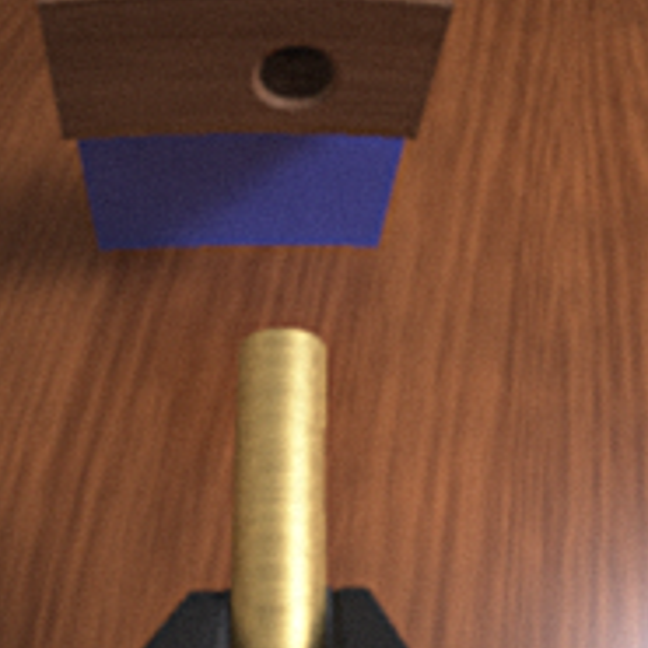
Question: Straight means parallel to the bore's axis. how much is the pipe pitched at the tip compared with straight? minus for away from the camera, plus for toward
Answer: +3°

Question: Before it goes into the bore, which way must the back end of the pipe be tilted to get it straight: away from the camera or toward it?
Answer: The back end must be tilted 3° toward the camera.

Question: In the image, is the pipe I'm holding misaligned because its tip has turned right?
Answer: Yes

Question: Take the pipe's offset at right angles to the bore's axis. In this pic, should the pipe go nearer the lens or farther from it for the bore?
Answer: Nearer

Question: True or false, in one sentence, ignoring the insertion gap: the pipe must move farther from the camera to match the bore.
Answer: False, it must not move farther from the camera.

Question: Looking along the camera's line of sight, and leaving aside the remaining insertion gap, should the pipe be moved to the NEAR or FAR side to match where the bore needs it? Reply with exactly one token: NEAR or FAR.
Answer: NEAR

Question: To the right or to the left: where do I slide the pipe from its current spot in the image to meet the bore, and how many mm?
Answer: To the right, 3 mm

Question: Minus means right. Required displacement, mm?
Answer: -3 mm
